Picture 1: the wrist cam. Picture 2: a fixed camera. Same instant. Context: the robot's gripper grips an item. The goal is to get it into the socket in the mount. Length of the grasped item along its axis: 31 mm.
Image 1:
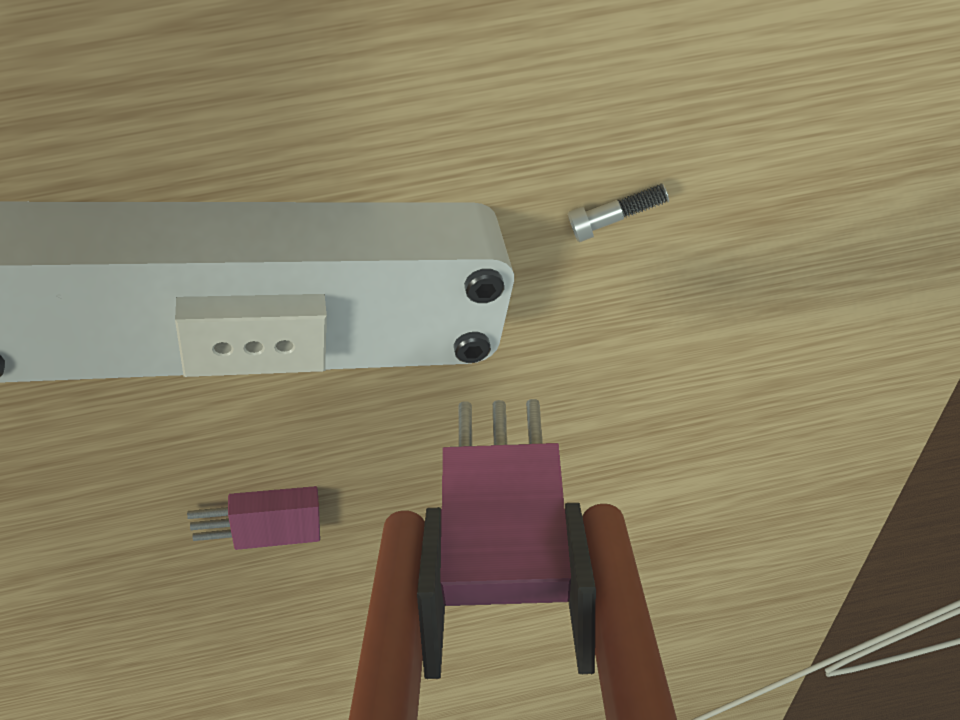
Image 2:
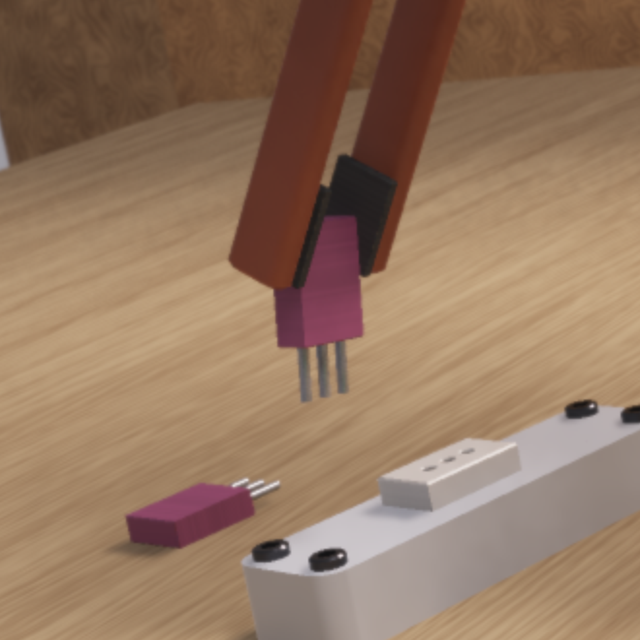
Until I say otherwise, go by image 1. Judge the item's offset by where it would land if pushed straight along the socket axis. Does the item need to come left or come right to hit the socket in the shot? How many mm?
Left, 37 mm

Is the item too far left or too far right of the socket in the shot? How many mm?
Right, 37 mm

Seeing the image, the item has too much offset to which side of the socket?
The right

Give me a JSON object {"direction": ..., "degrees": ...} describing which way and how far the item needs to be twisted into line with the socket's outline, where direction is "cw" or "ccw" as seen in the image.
{"direction": "cw", "degrees": 11}

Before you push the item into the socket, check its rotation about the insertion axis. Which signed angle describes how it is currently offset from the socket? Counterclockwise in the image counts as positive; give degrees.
+11°

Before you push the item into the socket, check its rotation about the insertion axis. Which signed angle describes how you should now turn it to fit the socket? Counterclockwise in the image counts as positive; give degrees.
-11°

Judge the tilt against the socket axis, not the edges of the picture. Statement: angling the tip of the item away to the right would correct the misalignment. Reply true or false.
false

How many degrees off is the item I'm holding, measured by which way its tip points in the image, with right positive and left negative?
10°

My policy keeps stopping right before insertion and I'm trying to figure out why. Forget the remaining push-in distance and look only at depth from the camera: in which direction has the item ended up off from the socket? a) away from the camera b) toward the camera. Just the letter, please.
b
